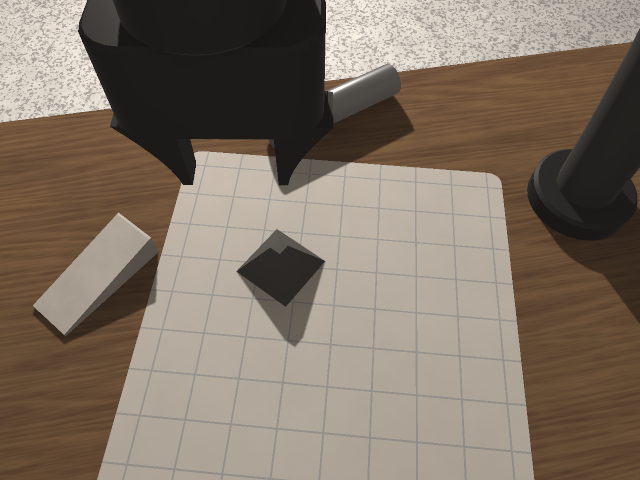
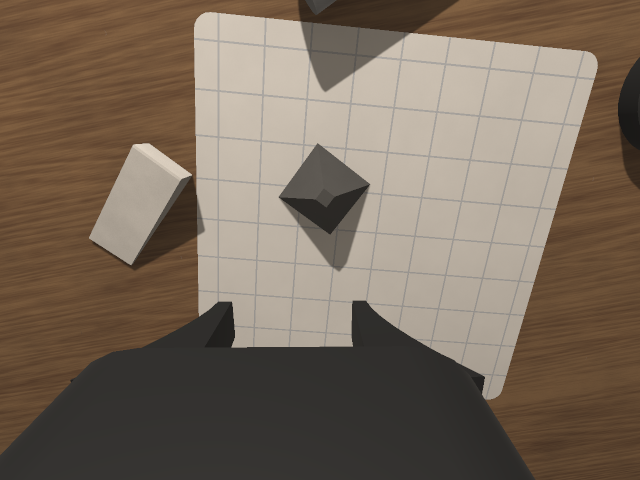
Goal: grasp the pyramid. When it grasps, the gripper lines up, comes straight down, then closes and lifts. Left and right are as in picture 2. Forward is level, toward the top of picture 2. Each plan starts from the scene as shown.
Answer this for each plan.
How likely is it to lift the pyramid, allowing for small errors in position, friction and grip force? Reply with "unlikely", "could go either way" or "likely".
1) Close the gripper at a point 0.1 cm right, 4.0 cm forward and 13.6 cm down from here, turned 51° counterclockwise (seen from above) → could go either way
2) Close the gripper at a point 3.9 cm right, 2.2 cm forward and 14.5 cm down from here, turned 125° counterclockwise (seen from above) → unlikely
